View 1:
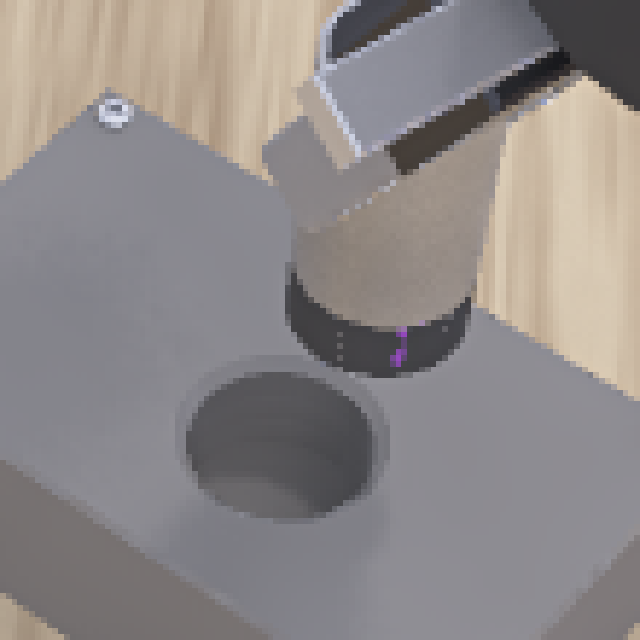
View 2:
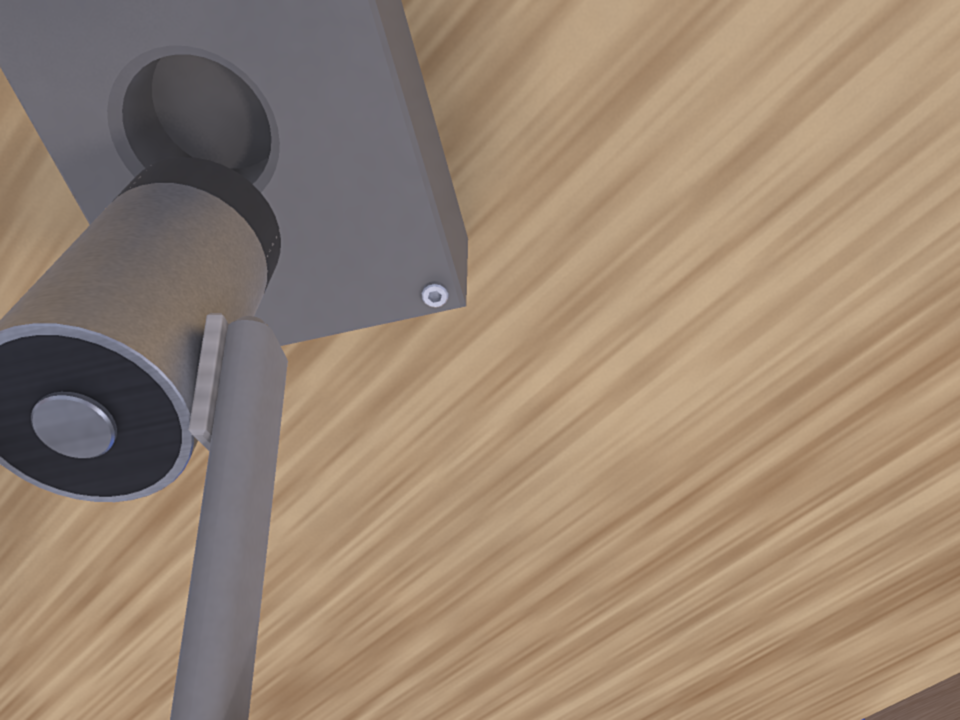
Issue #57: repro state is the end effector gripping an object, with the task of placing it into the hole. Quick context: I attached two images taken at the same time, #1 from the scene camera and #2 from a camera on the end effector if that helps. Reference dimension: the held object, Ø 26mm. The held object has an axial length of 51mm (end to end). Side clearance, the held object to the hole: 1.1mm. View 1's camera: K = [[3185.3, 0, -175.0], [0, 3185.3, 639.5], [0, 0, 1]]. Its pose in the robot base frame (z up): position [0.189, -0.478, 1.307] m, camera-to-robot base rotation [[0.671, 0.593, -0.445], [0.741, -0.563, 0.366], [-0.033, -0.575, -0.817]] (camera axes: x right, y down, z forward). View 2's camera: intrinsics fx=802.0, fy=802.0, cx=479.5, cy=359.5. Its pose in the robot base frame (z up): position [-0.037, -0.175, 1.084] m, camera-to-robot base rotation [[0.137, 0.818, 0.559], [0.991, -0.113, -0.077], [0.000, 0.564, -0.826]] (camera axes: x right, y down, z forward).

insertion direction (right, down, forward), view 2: [0.00, -0.56, 0.83]
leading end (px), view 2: [202, 232]
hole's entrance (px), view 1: [282, 436]
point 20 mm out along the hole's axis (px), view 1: [293, 349]
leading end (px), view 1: [376, 308]
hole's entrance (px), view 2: [194, 133]
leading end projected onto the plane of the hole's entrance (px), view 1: [355, 438]
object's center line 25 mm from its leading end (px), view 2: [151, 309]
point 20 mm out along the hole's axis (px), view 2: [160, 172]

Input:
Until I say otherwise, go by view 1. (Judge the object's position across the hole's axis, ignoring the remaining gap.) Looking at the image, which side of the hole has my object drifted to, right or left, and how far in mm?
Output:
Right, 11 mm

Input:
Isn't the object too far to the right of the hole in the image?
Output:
Yes
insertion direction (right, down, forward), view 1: [0.03, 0.58, 0.82]
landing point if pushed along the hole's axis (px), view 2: [245, 167]

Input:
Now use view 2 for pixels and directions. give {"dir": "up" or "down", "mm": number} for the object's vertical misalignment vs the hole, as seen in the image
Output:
{"dir": "down", "mm": 7}
